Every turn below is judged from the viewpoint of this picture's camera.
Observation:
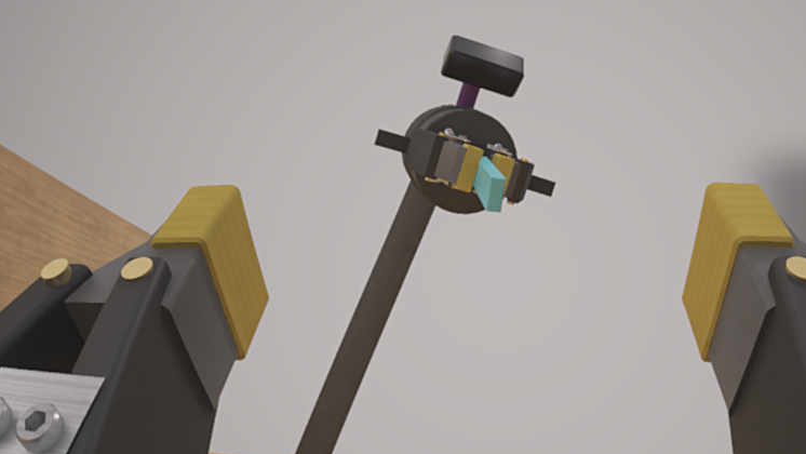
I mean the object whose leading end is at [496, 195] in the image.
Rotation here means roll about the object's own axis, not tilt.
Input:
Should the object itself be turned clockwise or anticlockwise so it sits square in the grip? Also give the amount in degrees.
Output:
Clockwise, 11°
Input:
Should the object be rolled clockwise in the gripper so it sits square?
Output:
Yes
